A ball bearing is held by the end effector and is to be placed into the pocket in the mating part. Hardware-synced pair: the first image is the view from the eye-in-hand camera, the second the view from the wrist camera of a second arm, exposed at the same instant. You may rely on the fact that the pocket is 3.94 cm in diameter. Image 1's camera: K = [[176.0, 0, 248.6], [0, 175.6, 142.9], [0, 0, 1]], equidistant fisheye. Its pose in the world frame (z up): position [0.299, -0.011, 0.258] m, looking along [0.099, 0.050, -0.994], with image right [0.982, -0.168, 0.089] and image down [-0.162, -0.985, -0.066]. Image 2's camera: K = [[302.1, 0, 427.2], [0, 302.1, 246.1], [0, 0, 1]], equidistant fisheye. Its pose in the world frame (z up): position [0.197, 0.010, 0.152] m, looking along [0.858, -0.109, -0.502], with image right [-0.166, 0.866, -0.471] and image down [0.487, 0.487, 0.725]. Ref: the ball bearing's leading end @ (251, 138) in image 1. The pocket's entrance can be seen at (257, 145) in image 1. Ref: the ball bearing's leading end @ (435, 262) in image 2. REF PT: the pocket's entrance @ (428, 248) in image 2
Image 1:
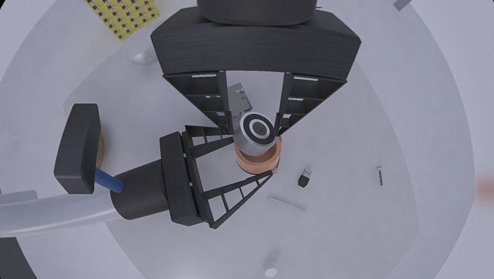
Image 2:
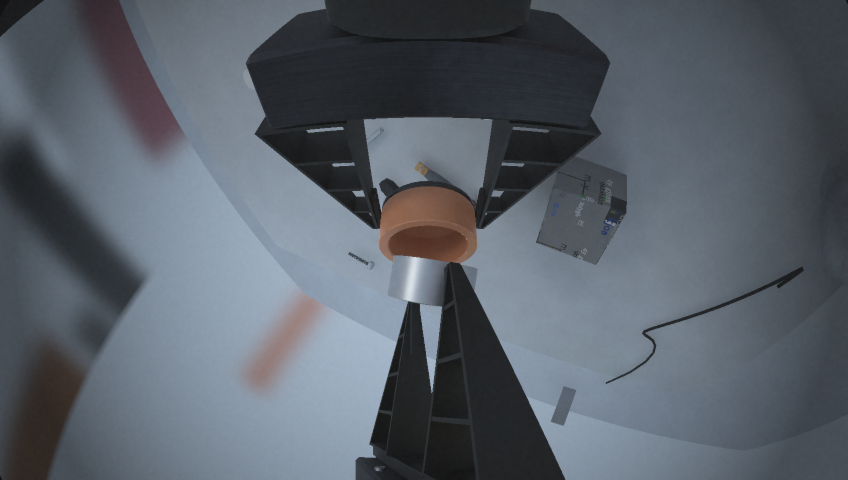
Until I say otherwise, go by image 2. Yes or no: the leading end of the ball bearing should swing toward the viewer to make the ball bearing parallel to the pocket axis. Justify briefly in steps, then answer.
If it were straight, the ball bearing would be seen about 63° from end-on
It's seen about 87° from end-on
Its rear end leans 87 - 63 = 24° away from the viewer, so its leading end points toward the viewer
So: no
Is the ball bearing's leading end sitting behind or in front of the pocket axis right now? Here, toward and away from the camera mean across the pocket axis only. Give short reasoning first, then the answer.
Image 2: leading end at (435, 262), pocket at (428, 248)
Image 1: leading end at (251, 138), pocket at (257, 145)
Let g be the gap along the axis, d the offset away from image 2's camera, and s the offset to the right in image 2
s ≈ 3.6 mm
In image 2 it looks 6.6 mm out along the axis: 0.87 g + 0.49 d - 0.01 s = 6.6
In image 1 it looks -7.2 mm across the axis (right is positive): 0.89 d - 0.45 s = -7.2
Solving: g = 11.2 mm, d = -6.3 mm
So: in front
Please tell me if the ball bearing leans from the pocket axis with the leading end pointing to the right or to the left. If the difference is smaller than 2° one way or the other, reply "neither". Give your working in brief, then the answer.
Leading end at (435, 262)
10 mm back along its center line: (432, 284)
If it were straight, that would be at (436, 283)
The difference has a component of 3.7 px to the left
At about 2.22 px/mm, that's 3.7 / 2.22 = 1.7 mm
Its rear end leans asin(1.7 / 10) = 10° that way, so its leading end points to the right
So: right
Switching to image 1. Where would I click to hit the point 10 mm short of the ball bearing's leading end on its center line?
(255, 133)
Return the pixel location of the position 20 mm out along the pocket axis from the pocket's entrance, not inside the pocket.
(258, 134)
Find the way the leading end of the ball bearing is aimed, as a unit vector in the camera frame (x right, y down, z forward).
[-0.42, 0.47, 0.78]
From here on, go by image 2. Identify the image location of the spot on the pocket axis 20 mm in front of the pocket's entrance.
(428, 286)
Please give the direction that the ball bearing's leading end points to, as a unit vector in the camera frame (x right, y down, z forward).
[0.16, -0.98, 0.10]
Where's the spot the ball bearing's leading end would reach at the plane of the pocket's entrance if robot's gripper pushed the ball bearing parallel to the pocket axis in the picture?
(435, 242)
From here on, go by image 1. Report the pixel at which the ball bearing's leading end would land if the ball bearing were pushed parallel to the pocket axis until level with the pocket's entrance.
(251, 144)
